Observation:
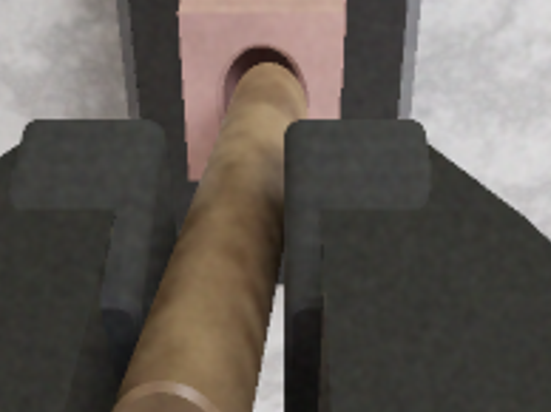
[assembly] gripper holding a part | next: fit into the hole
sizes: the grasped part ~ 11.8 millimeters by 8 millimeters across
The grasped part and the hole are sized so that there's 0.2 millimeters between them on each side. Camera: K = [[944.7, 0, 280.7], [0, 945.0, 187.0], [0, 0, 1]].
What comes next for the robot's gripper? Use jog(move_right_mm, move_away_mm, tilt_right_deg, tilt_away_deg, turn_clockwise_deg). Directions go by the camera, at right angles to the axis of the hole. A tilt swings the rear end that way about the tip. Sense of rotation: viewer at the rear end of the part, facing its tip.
jog(-0.9, 0.1, 6, 7, 0)
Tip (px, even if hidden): [269, 114]
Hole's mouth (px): [261, 101]
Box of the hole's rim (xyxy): [222, 50, 301, 148]
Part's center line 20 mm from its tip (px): [243, 209]
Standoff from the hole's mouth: 3.0 mm
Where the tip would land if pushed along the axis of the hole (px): [270, 100]
